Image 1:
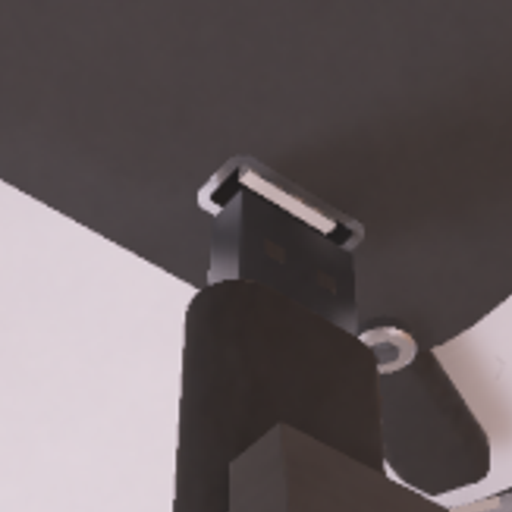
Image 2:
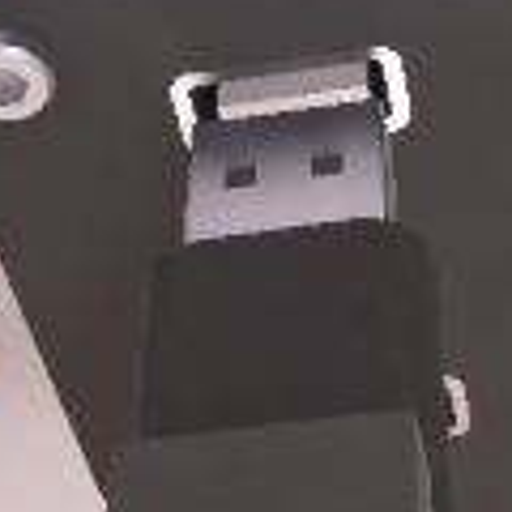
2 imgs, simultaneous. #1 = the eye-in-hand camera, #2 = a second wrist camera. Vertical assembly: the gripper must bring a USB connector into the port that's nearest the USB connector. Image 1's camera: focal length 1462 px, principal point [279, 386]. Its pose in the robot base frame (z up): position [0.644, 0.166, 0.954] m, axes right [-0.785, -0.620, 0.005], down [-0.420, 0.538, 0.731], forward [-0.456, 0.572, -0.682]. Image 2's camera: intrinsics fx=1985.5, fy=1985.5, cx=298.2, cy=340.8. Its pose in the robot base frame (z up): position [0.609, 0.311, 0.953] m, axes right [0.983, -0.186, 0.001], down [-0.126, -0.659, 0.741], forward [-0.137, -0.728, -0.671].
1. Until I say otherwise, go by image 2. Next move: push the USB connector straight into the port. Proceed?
Yes. It's lined up and straight, so slide it straight in.
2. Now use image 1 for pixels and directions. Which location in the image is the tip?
[283, 236]
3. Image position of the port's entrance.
[282, 215]
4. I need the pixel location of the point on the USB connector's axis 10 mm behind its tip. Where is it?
[283, 319]
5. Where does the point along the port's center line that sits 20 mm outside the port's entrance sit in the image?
[283, 385]
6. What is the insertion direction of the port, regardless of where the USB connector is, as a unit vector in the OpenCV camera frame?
[-0.01, -0.73, 0.68]
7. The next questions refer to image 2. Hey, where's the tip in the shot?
[291, 135]
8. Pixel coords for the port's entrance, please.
[291, 102]
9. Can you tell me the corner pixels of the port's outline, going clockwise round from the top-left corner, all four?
[185, 87], [382, 58], [395, 118], [203, 145]
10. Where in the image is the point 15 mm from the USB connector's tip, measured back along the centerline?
[291, 310]
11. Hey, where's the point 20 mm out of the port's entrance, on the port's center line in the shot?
[290, 337]
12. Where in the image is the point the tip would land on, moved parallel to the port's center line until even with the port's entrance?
[291, 104]
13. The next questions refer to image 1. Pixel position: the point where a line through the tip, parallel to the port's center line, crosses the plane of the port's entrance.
[283, 214]
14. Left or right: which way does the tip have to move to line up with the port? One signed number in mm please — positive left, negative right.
0.1
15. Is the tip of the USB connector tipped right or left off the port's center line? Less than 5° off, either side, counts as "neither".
neither
